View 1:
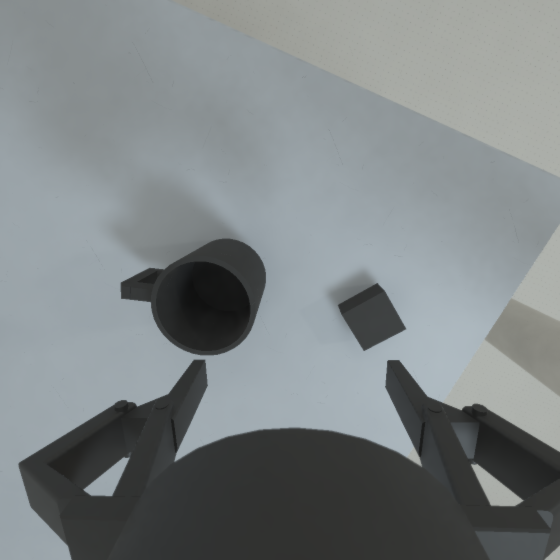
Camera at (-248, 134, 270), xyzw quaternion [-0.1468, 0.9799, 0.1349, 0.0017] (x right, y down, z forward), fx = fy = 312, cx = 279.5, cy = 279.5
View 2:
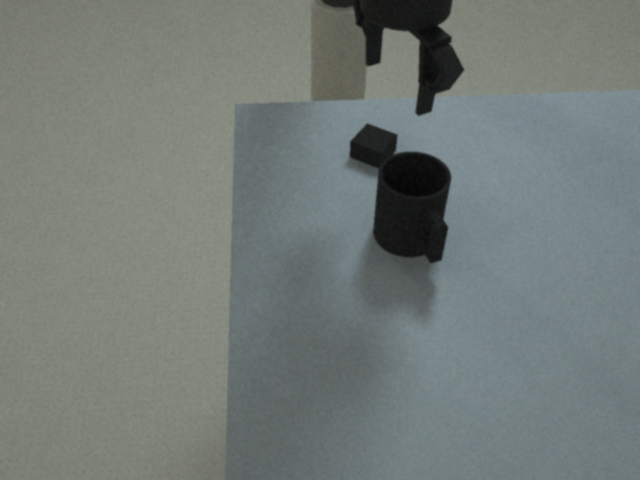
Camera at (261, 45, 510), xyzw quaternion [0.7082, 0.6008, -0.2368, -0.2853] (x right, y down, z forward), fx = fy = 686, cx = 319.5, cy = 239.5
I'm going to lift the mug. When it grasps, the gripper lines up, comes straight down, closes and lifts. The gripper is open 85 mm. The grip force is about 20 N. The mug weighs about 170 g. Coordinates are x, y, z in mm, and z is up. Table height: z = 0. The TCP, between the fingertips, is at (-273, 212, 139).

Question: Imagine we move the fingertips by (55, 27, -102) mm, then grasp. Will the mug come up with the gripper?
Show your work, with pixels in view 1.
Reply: Open fingertips: (167, 312) and (271, 312)
Their height above the table: 37 mm
Way in: clear.
The fingers overlap it by 43 mm from their tips.
Width at the pads: 64 mm
Once gripped, the pads press on it about 20° from head-on.
Weight: about 170 g
Center of mass: (211, 287), 22 mm horizontally from the middle of where it's gripped
The pads can hold that.
Answer: Yes

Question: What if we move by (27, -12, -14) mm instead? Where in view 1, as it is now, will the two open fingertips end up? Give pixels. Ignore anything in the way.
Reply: (168, 323) and (336, 322)

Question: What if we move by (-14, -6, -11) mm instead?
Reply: (242, 358) and (411, 359)

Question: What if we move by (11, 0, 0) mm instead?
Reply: (184, 366) and (364, 367)
